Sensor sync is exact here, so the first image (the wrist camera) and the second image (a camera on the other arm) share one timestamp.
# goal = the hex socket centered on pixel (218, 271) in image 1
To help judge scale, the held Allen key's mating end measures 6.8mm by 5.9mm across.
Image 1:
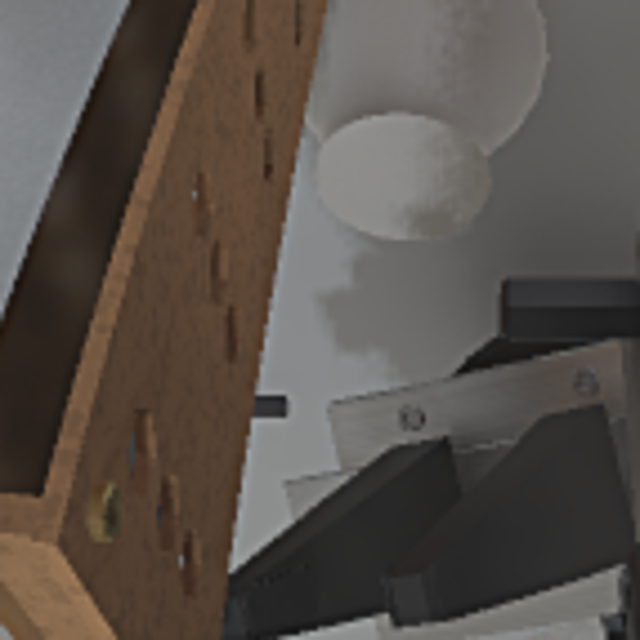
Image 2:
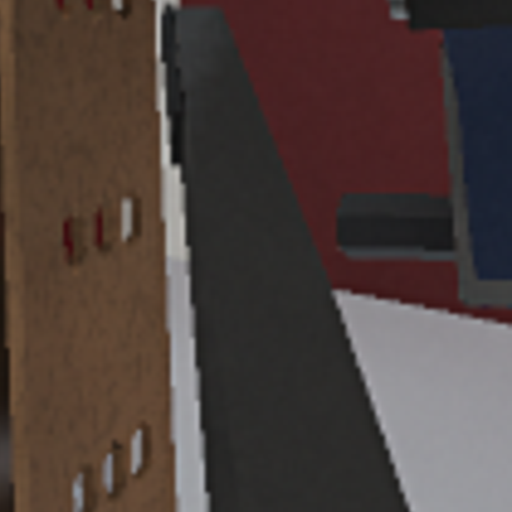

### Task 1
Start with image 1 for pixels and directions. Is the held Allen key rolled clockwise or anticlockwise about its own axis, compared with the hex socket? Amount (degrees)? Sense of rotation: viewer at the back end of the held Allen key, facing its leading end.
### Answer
6° anticlockwise
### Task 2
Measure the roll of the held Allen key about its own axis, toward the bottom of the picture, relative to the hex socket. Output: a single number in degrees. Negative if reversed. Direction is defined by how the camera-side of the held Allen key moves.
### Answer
+6
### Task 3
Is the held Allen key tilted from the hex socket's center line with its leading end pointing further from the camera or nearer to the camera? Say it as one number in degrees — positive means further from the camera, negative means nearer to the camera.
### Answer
-2
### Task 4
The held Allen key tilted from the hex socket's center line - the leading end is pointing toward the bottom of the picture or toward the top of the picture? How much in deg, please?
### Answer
1° up
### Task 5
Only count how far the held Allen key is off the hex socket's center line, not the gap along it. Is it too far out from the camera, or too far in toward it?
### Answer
Too far out from the camera, 2.1 mm.
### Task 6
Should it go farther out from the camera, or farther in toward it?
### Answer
Farther in toward the camera, 2.1 mm.
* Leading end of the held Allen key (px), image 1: (501, 308)
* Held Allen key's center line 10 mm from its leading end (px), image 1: (603, 309)
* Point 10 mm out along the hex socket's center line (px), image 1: (319, 275)
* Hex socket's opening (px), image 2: (105, 228)
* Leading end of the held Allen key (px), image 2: (342, 225)
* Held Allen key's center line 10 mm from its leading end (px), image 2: (438, 227)
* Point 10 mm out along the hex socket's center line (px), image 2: (191, 228)
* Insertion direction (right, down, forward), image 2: [-0.93, 0.07, 0.36]
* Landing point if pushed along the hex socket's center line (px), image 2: (95, 224)
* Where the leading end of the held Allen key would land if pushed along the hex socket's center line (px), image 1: (222, 299)
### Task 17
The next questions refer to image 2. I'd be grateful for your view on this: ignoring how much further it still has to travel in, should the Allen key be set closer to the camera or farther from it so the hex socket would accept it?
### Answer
farther
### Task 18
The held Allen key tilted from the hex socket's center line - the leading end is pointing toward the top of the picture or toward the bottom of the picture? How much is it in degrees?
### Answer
1° up
